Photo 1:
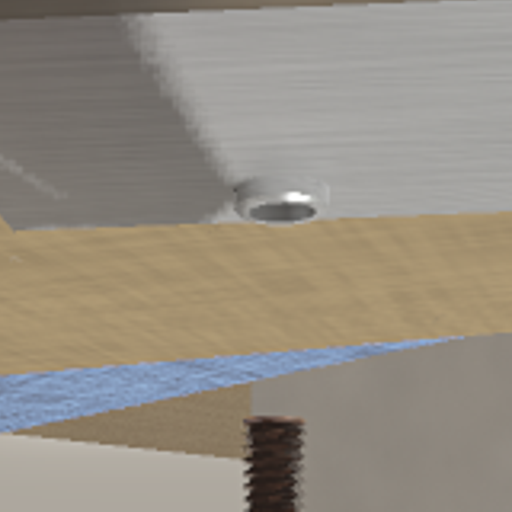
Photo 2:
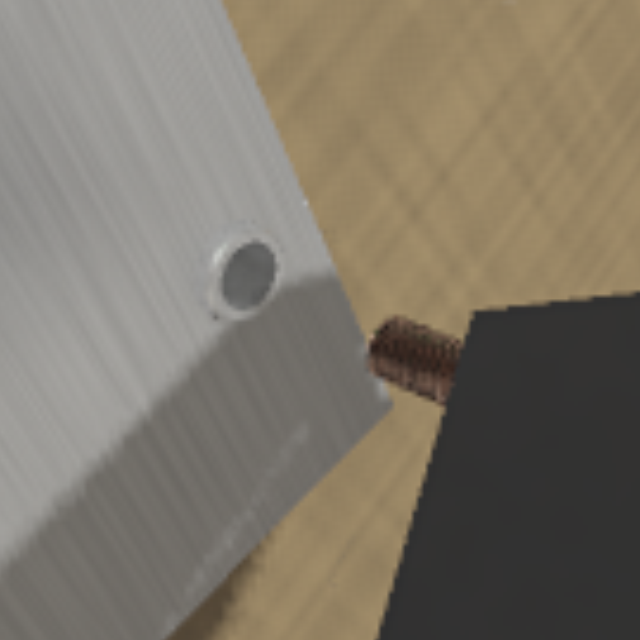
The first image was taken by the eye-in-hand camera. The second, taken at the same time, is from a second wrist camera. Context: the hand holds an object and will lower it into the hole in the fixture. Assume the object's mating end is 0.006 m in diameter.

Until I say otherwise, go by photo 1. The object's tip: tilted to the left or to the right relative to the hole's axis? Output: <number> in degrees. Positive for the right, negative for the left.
2.0
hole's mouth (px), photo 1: (282, 212)
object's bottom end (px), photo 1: (274, 419)
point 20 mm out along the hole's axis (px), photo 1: (284, 443)
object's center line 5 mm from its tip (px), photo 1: (272, 484)
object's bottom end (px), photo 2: (387, 346)
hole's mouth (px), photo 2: (249, 276)
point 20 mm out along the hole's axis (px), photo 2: (400, 345)
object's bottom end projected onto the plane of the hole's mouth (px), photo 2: (251, 283)
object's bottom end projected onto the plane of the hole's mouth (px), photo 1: (273, 212)
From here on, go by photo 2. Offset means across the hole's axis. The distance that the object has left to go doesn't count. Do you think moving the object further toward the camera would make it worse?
No
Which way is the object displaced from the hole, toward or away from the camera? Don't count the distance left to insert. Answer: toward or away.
away
